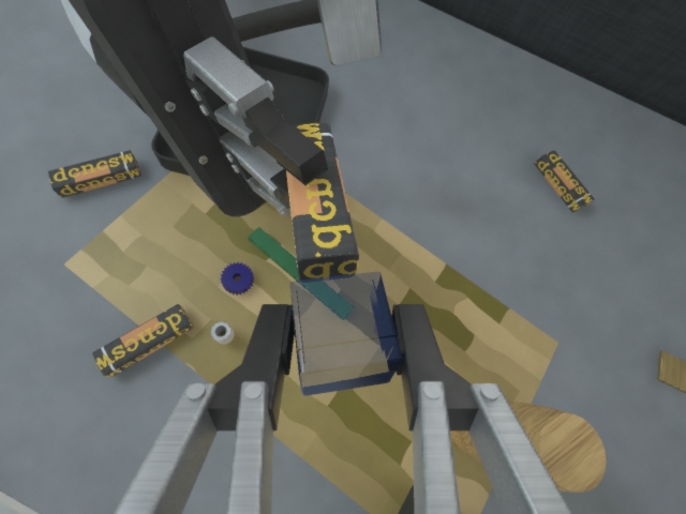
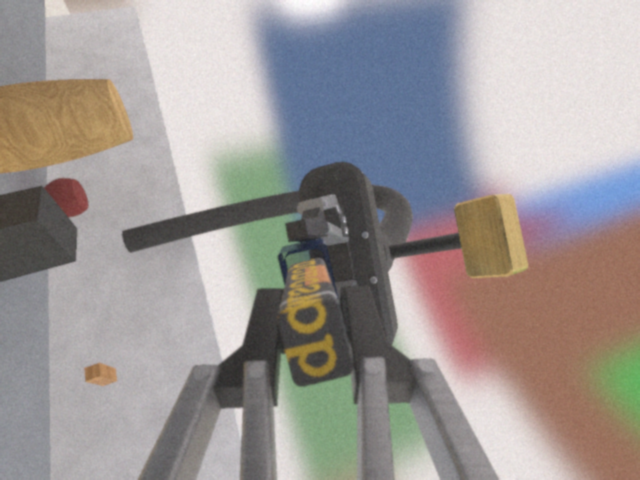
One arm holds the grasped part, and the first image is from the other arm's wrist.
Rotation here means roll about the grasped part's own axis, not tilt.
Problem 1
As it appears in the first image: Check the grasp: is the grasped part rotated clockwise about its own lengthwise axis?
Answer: yes
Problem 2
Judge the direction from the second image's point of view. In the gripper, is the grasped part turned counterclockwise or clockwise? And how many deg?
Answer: 12° counterclockwise
